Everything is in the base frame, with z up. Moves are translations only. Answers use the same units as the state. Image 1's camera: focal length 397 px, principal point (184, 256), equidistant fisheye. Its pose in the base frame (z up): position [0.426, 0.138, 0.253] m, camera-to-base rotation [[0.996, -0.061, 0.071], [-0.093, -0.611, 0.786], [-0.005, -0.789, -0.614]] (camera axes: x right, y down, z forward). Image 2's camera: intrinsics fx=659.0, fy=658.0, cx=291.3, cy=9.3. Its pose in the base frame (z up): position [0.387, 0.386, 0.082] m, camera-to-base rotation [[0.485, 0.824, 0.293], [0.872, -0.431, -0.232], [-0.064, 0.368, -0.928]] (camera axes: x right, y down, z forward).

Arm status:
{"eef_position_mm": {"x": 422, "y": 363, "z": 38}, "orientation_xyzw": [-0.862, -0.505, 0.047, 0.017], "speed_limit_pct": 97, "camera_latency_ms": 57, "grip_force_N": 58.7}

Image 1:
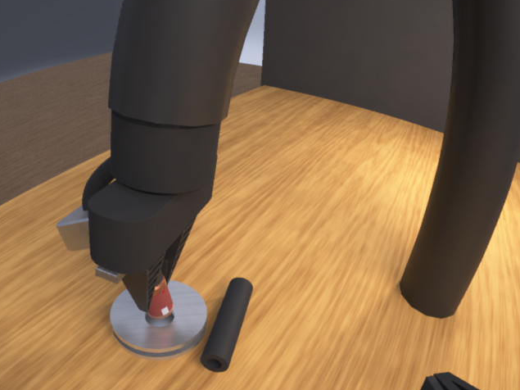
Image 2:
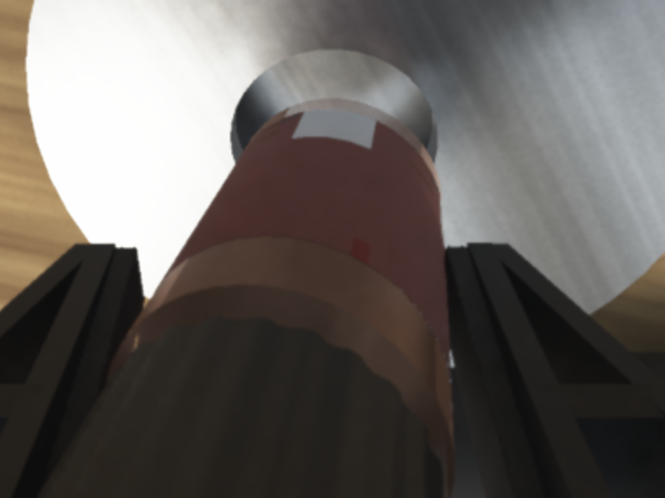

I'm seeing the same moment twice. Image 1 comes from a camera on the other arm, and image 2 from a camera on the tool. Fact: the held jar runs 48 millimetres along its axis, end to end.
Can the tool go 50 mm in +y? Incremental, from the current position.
{"x": 0, "y": 50, "z": 0}
